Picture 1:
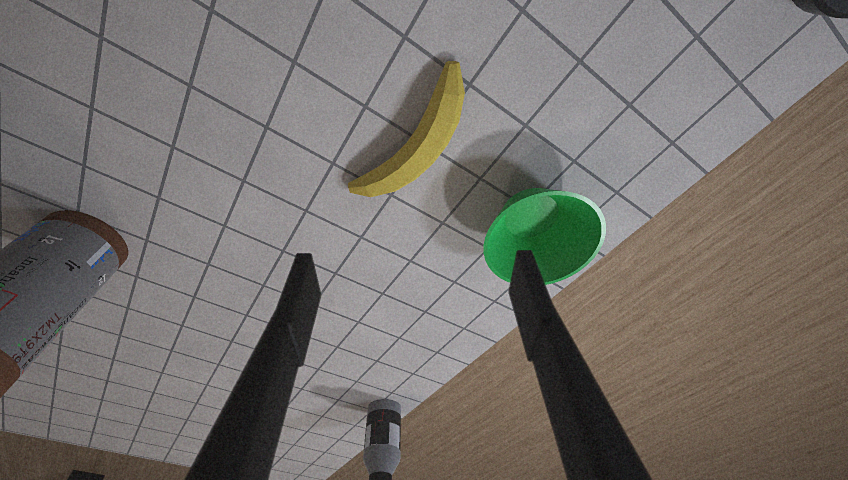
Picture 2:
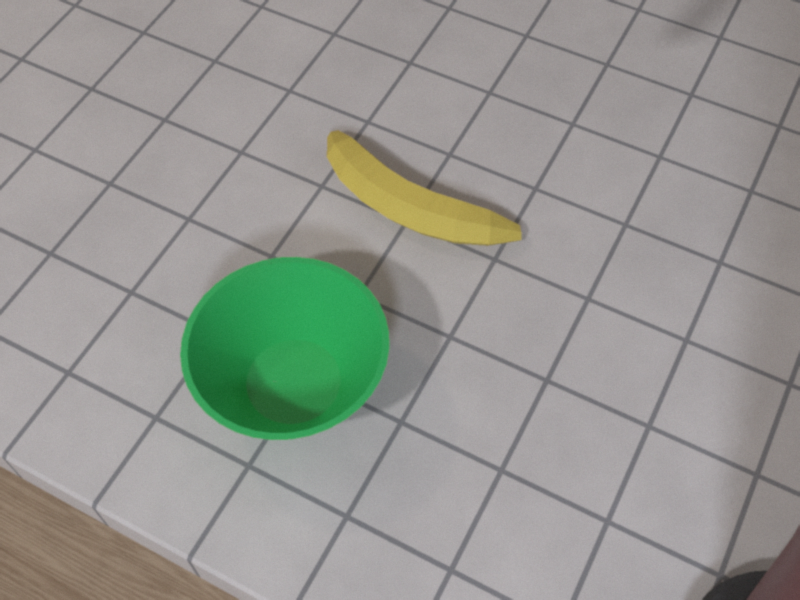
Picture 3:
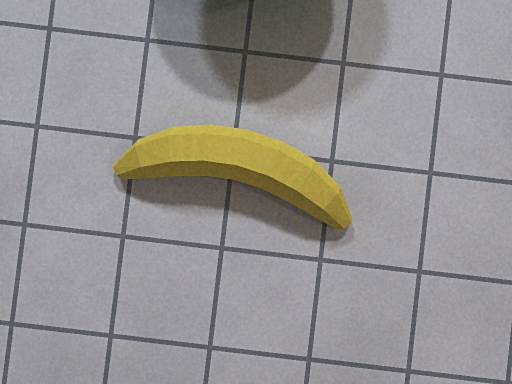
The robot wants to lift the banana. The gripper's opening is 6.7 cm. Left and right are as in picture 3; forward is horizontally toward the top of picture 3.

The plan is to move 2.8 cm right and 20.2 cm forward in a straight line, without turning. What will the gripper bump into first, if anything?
Nothing
